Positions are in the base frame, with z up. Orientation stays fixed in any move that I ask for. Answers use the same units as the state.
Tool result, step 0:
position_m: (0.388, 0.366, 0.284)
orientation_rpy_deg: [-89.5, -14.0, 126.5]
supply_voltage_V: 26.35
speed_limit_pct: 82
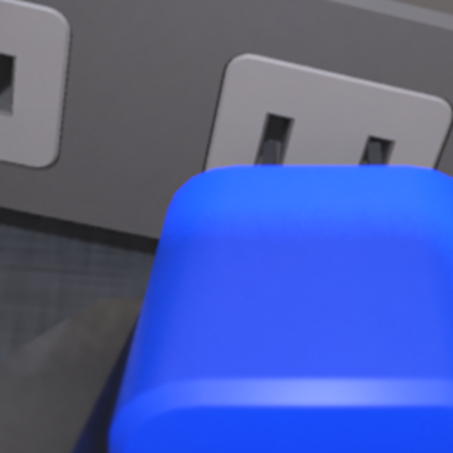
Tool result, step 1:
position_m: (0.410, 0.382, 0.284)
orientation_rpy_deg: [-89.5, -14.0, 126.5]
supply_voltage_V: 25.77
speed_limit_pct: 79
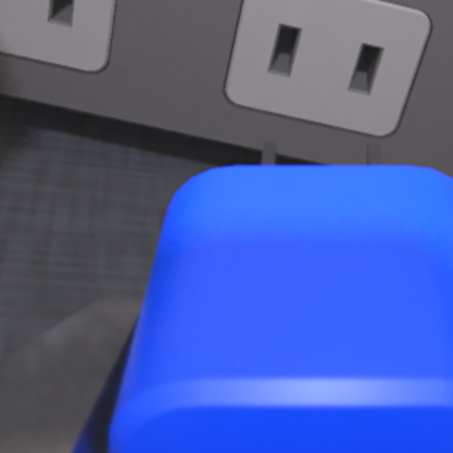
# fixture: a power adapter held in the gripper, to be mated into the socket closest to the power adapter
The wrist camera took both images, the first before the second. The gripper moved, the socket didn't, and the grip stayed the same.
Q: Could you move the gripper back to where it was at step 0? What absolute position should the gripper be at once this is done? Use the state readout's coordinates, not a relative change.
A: (0.388, 0.366, 0.284)
